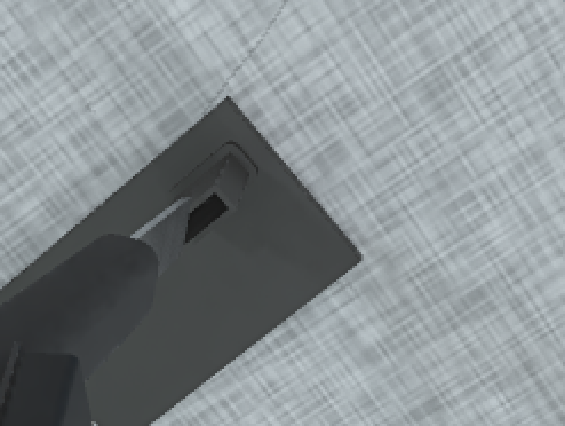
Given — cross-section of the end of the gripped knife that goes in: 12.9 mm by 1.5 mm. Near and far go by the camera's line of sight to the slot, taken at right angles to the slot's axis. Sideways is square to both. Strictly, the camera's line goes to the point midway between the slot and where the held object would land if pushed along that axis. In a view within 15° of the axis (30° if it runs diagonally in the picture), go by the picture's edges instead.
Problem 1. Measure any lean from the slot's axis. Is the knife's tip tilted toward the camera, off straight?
No.
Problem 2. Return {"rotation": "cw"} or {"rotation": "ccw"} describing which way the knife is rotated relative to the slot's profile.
{"rotation": "ccw"}
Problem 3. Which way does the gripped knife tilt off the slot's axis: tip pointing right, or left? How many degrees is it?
6° right
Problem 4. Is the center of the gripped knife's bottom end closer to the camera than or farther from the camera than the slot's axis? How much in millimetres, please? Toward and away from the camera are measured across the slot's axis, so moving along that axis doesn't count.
0.7 mm closer
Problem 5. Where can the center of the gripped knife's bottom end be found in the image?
(185, 222)
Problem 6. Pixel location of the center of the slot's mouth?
(194, 222)
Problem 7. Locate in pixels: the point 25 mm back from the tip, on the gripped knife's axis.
(159, 245)
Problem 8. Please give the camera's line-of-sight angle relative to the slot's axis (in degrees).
18
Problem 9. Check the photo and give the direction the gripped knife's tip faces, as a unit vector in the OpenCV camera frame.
[0.06, -0.32, 0.95]
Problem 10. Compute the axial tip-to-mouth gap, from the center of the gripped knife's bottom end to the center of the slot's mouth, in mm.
4.9
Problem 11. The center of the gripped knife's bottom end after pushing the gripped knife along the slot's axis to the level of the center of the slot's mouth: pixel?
(188, 216)
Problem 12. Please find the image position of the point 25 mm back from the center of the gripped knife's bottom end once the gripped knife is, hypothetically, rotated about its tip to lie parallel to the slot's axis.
(168, 257)
